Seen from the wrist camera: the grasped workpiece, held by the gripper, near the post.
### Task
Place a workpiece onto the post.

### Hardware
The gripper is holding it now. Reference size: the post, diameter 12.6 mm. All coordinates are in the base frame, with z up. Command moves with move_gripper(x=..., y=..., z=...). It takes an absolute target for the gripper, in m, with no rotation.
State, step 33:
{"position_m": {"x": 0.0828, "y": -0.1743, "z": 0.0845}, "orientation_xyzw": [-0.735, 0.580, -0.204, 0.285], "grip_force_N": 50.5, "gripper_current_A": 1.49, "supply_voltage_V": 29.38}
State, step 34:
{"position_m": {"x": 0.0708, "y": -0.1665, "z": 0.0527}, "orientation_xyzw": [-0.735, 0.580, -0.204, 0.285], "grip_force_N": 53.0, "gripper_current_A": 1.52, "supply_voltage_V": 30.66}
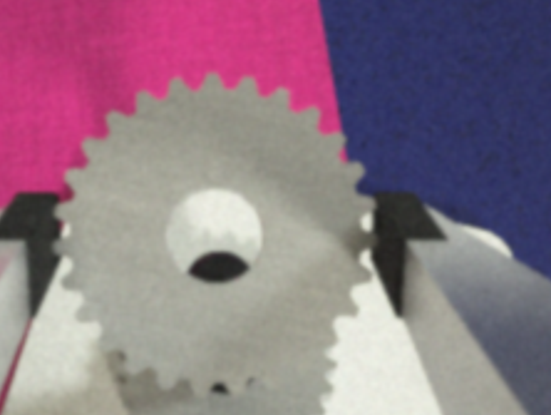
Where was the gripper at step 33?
{"x": 0.0828, "y": -0.1743, "z": 0.0845}

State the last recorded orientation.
[-0.735, 0.580, -0.204, 0.285]

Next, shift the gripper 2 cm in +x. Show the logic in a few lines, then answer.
Now at {"x": 0.0708, "y": -0.1665, "z": 0.0527}
Move by {"x": 0.0200, "y": 0.0000, "z": 0.0000}
x: 0.0708 + 0.0200 = 0.0908
y: -0.1665 + 0.0000 = -0.1665
z: 0.0527 + 0.0000 = 0.0527
Answer: move_gripper(x=0.0908, y=-0.1665, z=0.0527)
